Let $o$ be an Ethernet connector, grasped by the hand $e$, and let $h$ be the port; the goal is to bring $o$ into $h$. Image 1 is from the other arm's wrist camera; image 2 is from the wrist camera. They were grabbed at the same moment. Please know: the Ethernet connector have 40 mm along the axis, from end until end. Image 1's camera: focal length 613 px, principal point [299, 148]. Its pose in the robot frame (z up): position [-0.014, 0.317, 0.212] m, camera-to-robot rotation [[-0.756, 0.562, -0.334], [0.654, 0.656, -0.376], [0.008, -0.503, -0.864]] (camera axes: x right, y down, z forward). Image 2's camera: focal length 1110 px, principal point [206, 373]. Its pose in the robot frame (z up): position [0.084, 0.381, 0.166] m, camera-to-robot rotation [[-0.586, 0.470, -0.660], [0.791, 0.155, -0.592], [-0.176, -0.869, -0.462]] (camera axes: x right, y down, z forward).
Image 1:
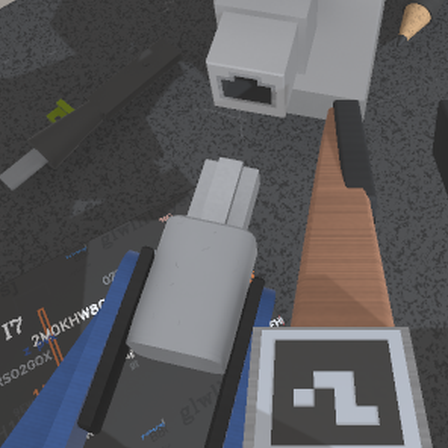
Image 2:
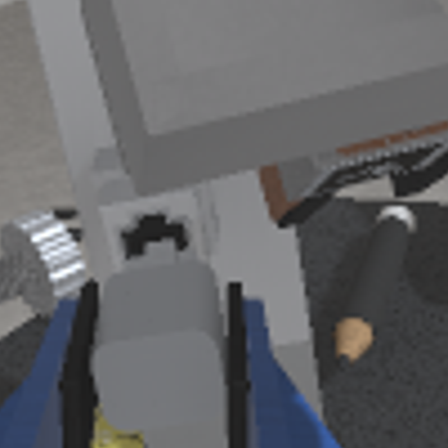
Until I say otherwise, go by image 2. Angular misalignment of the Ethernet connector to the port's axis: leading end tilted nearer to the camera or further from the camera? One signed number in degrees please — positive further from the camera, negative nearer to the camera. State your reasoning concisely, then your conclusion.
Leading end at [166, 270]
30 mm back along its center line: [161, 349]
If it were straight, that would be at [163, 349]
The difference has a component of 0.6 px further from the camera
At about 6.11 px/mm, that's 0.6 / 6.11 = 0.1 mm
Its tail end leans asin(0.1 / 30) = 0° that way
=> 0

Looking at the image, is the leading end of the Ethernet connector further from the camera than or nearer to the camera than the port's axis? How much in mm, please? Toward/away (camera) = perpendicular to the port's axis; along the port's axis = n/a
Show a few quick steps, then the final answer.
Image 2: leading end at [166, 270], port at [155, 243]
Image 1: leading end at [233, 170], port at [246, 91]
Let g be the gap along the axis, d the offset away from image 2's camera, and s the offset to the right in image 2
s ≈ 2.2 mm
In image 2 it looks 4.4 mm out along the axis: 0.36 g + 0.93 d - 0.01 s = 4.4
In image 1 it looks 17.1 mm out along the axis: 0.83 g + 0.55 d = 17.1
Solving: g = 23.5 mm, d = -4.3 mm
=> 4.3 mm nearer

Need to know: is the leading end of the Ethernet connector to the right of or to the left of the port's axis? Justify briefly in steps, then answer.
Leading end at [166, 270], port at [155, 243]
Gap along the axis ≈ 23.3 mm
Pushed straight in, it lands at [167, 222]
Its miss has a component of 11.4 px to the right
Scale that way ≈ 5.28 px/mm
Offset = 11.4 / 5.28 = 2.2 mm
=> right

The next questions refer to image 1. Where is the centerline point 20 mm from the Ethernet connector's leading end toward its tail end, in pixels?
[207, 257]

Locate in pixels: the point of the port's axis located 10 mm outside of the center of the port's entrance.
[236, 126]

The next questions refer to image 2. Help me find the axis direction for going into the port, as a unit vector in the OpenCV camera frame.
[-0.02, -0.47, 0.88]

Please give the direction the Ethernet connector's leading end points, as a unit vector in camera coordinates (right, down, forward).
[-0.01, -0.47, 0.88]

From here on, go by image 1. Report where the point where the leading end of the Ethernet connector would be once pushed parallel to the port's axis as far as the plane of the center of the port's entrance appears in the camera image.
[258, 85]
